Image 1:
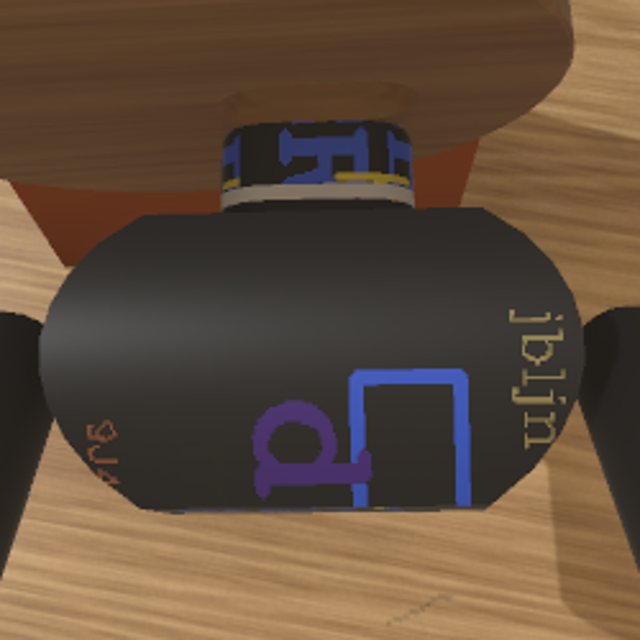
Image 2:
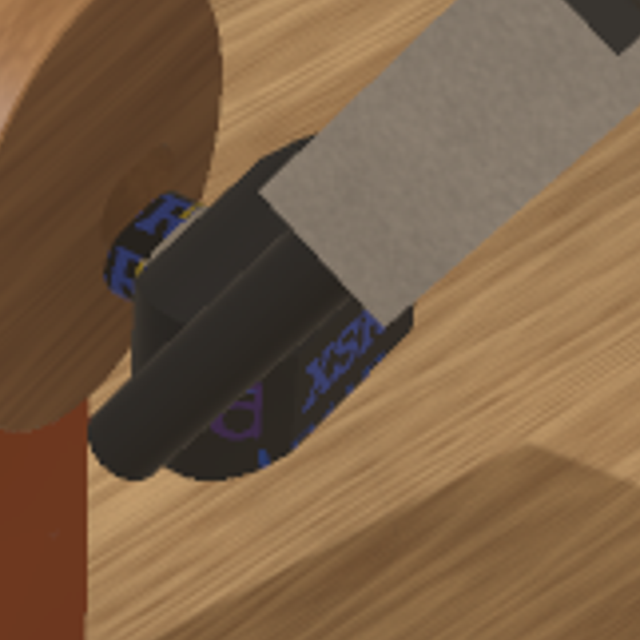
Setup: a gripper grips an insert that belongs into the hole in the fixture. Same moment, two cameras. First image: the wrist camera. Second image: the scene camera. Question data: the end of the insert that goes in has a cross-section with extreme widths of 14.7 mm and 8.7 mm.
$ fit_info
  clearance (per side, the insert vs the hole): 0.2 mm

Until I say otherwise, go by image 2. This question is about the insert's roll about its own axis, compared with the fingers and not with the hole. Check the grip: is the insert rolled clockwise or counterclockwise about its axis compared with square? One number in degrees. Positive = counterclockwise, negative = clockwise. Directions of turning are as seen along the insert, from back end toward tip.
4
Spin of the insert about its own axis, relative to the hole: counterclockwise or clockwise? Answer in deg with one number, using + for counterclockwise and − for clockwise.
4
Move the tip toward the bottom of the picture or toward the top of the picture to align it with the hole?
Up
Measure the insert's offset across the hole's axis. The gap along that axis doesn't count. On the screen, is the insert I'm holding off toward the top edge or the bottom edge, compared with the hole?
bottom
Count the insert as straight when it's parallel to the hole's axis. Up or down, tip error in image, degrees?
Up 4°
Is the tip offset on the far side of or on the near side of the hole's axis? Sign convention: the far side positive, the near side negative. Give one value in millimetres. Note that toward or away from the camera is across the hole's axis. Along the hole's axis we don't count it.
3.5
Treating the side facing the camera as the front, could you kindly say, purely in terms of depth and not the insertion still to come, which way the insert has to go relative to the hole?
Toward the front
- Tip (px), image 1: (316, 134)
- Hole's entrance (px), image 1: (318, 104)
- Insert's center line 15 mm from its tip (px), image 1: (318, 328)
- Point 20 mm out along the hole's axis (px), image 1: (335, 372)
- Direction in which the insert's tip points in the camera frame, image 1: [-0.01, -0.97, 0.25]
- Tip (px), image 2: (140, 239)
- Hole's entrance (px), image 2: (137, 196)
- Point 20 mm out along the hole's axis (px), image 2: (295, 254)
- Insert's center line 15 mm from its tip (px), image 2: (253, 293)
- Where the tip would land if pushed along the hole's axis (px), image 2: (135, 238)
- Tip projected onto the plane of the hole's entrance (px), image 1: (316, 127)
